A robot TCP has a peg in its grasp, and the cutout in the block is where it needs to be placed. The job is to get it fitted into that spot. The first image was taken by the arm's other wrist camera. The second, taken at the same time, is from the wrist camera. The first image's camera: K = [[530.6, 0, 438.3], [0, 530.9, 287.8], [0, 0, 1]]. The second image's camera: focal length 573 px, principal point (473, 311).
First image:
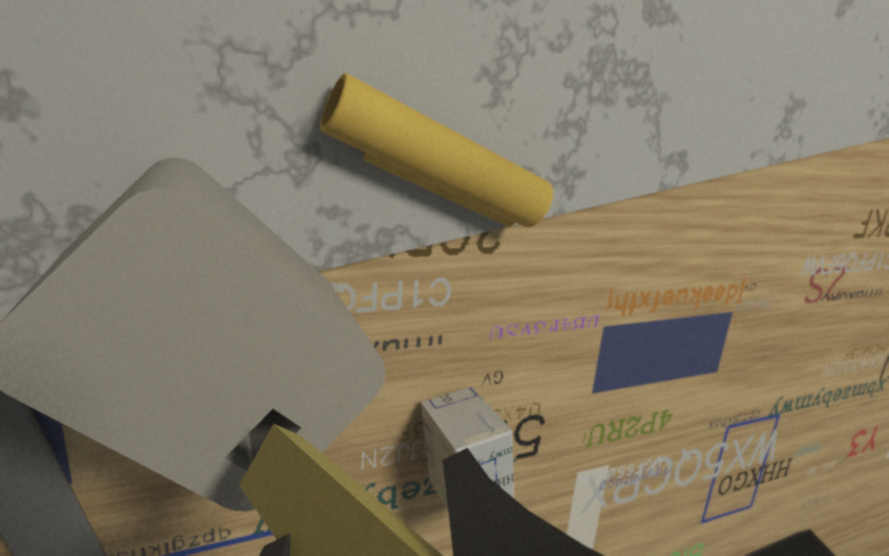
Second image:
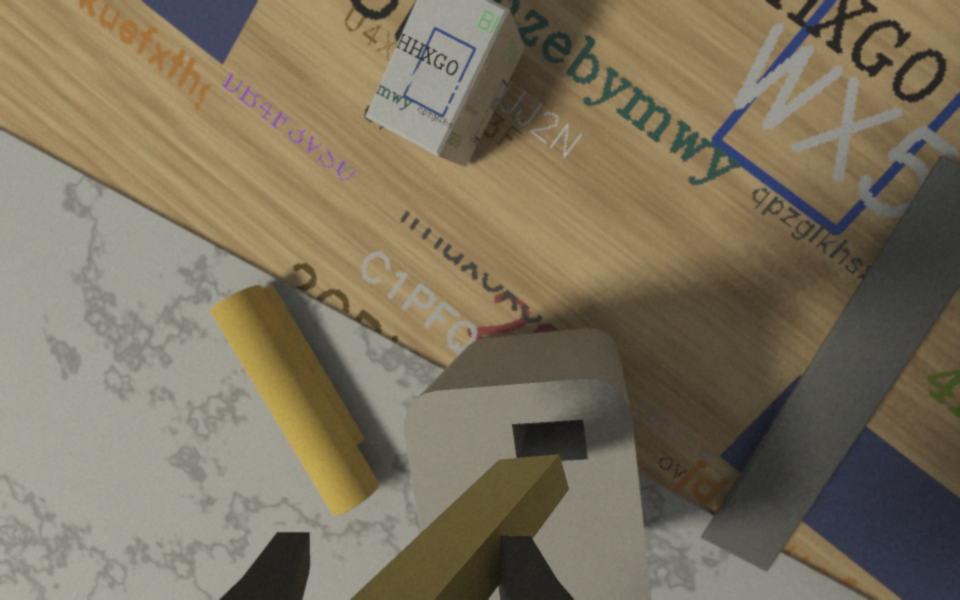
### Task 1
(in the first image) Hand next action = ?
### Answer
Swing the peg's rear end 13° left and 12° away from the camera, pivoting on its tip. Roll it 9° clockwise, as seen from its rear end. Shift the peg 0.6 mm left and 2.3 mm away from the camera. Then guide it straight in.

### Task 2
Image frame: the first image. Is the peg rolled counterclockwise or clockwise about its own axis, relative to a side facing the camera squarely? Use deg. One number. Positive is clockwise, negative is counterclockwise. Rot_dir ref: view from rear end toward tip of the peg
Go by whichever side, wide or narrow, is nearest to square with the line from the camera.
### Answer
-22
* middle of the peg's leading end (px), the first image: (271, 459)
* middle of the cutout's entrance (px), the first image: (263, 442)
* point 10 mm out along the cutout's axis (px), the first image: (270, 480)
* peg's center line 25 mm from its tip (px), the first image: (341, 536)
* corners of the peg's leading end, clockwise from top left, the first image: (273, 424), (301, 435), (268, 495), (238, 485)
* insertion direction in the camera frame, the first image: [-0.39, -0.31, 0.87]
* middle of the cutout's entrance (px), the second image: (549, 441)
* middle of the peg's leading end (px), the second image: (533, 473)
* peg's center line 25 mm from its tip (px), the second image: (440, 577)
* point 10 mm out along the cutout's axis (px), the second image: (544, 468)
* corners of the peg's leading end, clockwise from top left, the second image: (499, 459), (559, 454), (569, 489), (508, 492)
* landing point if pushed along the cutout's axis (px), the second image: (538, 451)
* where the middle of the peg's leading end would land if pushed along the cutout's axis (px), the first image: (265, 430)

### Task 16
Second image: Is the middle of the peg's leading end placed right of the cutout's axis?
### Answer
no

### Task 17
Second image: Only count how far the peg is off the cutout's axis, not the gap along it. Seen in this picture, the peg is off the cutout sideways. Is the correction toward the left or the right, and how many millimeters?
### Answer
Toward the right, 1.4 mm
